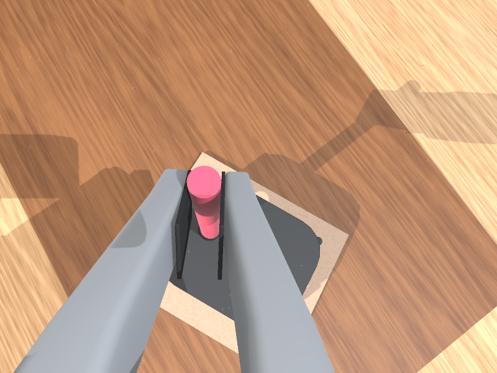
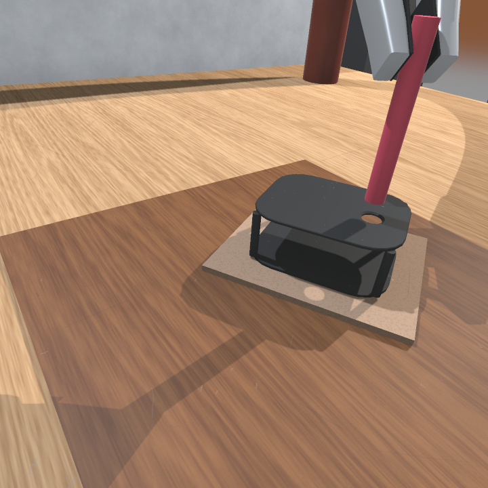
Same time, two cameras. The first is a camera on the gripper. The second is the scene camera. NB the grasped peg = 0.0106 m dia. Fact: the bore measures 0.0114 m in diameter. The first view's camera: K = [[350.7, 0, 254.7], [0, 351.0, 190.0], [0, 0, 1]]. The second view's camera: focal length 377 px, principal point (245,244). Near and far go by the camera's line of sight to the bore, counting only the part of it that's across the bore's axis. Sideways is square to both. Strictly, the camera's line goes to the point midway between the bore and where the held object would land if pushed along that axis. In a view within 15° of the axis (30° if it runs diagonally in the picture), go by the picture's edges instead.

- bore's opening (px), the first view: (209,229)
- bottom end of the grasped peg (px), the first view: (210,228)
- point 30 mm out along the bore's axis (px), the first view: (208,218)
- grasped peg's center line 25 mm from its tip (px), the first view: (209,219)
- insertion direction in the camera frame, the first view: [-0.10, 0.27, 0.96]
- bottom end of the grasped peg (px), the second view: (374,200)
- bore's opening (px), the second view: (372,217)
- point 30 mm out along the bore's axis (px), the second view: (387,166)
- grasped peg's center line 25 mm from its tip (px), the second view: (387,156)
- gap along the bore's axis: 9.9 mm
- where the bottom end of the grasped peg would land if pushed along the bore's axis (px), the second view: (369,215)
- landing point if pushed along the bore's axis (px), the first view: (210,231)
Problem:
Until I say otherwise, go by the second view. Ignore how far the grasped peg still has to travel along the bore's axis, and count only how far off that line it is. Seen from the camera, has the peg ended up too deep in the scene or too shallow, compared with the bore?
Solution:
Too deep
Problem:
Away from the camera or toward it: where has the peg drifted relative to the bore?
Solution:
Away from it
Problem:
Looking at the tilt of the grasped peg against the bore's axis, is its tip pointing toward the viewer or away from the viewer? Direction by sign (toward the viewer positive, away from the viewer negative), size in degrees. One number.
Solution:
-0.5
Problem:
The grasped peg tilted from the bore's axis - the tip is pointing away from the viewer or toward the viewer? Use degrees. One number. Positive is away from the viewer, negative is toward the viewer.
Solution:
0.5
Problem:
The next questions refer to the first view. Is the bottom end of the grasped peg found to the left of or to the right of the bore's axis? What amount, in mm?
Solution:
right, 0.8 mm
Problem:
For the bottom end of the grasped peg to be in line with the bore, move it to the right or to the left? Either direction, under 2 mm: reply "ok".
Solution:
ok
